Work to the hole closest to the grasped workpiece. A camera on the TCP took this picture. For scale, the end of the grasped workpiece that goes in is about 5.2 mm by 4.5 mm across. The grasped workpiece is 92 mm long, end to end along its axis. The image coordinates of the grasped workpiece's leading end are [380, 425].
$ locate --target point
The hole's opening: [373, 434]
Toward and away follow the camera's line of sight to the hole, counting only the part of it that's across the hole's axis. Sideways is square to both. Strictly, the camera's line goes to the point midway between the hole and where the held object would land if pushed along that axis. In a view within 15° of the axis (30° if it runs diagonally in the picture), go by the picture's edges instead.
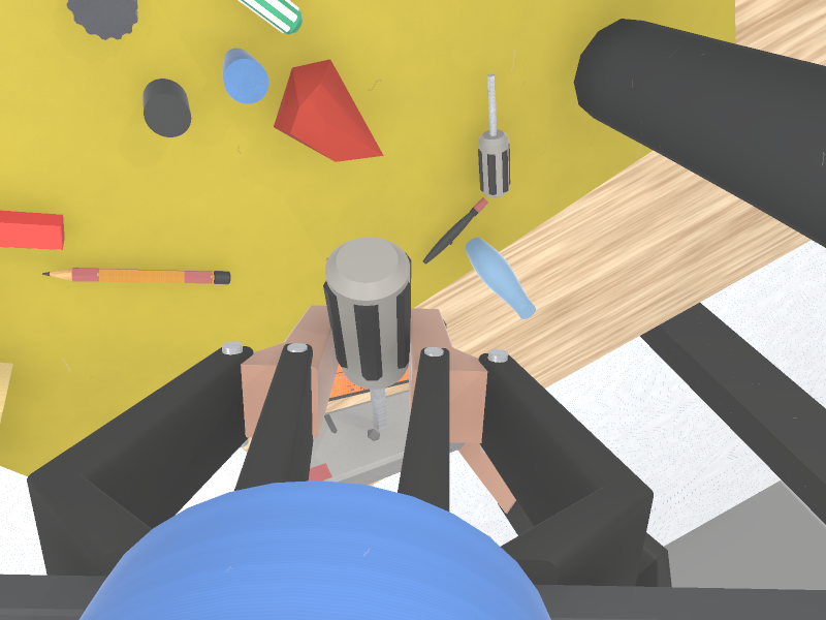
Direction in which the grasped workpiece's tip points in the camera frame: [-0.01, 0.61, 0.79]
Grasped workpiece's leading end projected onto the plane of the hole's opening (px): [377, 429]
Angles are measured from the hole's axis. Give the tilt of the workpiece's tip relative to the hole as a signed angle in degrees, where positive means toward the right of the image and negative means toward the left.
+15°
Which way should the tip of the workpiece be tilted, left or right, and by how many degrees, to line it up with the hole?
Left, 15 degrees
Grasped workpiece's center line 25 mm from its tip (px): [377, 392]
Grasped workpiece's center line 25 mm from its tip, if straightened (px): [403, 386]
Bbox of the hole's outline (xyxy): [367, 428, 379, 440]
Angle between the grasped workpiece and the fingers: 56 deg
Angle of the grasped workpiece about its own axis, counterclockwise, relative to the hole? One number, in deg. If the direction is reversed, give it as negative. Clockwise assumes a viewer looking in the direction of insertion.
-8
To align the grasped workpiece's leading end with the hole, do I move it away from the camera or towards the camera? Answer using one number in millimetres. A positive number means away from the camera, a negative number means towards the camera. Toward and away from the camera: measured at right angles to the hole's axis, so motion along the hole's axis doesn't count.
-3.0
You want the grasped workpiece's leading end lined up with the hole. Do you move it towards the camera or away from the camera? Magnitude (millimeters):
3.0 mm towards
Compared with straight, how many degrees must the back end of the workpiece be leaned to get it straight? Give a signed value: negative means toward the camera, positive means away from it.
+16°
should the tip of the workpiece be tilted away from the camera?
no
